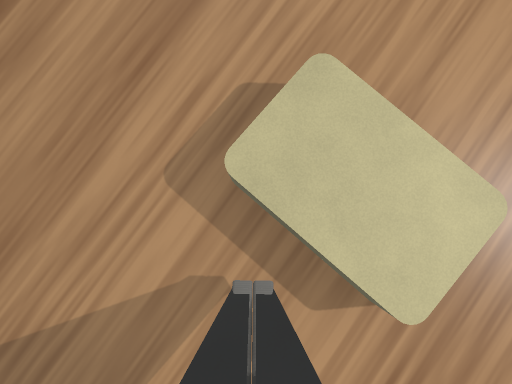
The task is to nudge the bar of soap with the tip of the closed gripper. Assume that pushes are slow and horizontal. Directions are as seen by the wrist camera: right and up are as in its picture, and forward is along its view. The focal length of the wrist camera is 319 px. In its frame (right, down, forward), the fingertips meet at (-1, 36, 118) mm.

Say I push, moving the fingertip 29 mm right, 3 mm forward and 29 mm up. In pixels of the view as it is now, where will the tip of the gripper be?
(329, 209)

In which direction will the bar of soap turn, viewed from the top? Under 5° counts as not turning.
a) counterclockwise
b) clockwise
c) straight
c

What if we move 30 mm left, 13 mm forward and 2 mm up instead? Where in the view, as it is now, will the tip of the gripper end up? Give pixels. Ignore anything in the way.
(180, 273)
